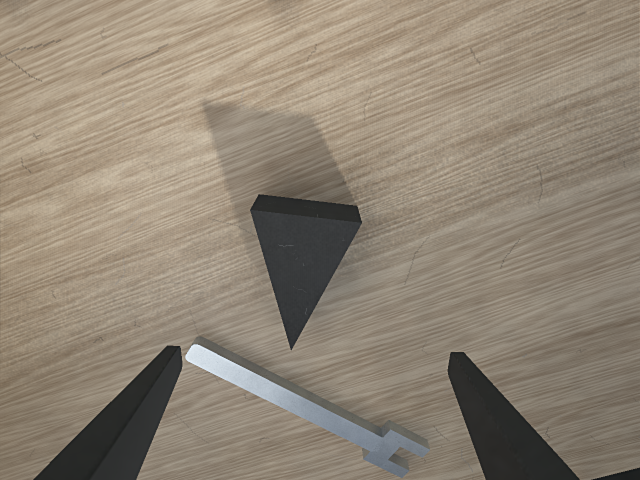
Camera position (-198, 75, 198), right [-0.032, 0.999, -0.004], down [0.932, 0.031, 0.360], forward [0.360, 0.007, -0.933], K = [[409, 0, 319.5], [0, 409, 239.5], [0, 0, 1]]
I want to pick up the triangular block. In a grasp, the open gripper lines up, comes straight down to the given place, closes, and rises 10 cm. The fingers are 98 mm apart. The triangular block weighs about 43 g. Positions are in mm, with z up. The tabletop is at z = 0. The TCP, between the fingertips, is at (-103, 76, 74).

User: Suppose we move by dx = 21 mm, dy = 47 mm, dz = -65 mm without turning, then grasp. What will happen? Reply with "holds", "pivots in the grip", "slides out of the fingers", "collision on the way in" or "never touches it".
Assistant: collision on the way in

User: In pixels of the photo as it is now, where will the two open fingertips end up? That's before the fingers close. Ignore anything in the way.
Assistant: (312, 315) and (496, 319)

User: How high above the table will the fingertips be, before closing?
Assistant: 9 mm

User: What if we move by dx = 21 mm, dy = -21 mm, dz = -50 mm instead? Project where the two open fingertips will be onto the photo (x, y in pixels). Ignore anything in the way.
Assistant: (175, 326) and (372, 331)

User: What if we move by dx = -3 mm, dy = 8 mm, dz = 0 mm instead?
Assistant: (204, 349) and (473, 355)

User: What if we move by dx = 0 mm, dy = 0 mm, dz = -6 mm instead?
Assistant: (185, 346) and (443, 351)

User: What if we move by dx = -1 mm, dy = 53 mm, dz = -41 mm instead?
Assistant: (326, 301) and (539, 306)
